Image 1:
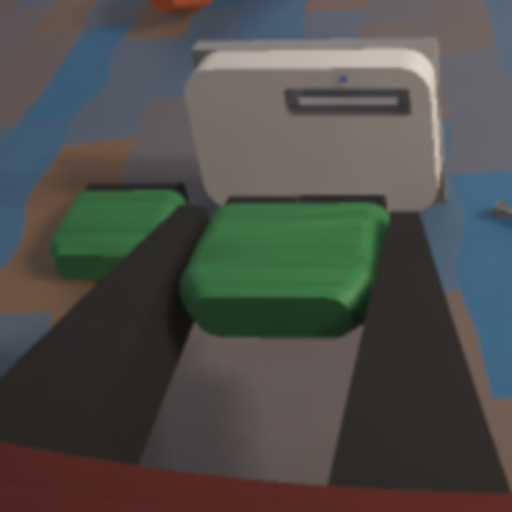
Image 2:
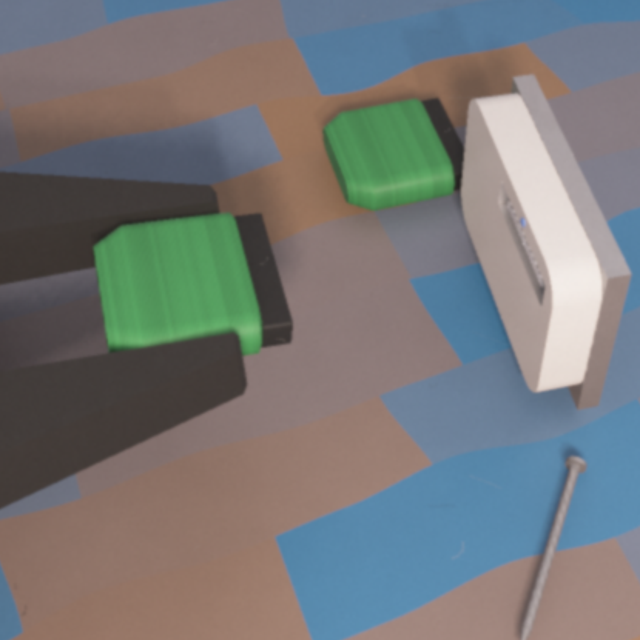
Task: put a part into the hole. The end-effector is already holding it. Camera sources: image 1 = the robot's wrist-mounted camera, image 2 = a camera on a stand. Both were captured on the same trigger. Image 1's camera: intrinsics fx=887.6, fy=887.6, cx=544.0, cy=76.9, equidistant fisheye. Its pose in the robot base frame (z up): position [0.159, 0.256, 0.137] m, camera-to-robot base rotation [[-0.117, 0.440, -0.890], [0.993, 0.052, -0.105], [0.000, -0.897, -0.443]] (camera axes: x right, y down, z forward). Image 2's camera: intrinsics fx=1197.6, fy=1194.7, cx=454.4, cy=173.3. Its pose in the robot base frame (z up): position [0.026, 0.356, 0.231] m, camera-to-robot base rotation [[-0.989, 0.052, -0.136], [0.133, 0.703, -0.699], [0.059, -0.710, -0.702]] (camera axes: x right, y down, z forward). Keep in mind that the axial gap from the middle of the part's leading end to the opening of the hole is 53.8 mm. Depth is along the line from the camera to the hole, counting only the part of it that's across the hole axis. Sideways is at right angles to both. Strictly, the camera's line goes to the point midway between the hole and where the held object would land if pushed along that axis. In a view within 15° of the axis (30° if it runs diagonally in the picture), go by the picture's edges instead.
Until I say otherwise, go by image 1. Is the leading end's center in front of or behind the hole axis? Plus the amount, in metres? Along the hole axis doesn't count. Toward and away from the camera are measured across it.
in front, 0.0059 m
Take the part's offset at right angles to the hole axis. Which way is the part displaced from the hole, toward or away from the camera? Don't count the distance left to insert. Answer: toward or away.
toward
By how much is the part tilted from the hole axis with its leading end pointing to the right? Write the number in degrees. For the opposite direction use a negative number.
0
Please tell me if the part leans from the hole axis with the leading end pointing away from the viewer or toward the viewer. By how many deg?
away, 6°
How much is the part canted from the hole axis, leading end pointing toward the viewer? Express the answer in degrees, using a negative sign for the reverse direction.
-6
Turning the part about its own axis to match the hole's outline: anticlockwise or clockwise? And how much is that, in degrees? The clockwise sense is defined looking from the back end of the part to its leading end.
0°
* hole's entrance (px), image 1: [346, 102]
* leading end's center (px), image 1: [307, 210]
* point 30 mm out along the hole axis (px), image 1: [322, 167]
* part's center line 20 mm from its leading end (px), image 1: [287, 268]
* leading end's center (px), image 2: [276, 275]
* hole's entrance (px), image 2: [520, 242]
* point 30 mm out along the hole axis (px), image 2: [386, 264]
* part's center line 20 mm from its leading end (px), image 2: [176, 290]
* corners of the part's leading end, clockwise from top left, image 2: [261, 211], [293, 323], [291, 344], [260, 233]
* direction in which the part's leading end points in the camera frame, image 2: [0.94, -0.11, 0.32]
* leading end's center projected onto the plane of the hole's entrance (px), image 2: [526, 234]
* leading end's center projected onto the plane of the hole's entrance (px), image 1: [354, 82]
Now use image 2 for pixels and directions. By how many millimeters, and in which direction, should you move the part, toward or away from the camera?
5.7 mm away from the camera
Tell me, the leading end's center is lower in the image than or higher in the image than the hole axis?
higher
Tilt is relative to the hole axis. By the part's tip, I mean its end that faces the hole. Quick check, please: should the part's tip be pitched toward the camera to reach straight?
Yes
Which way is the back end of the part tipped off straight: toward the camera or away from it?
The back end is tipped toward the camera.
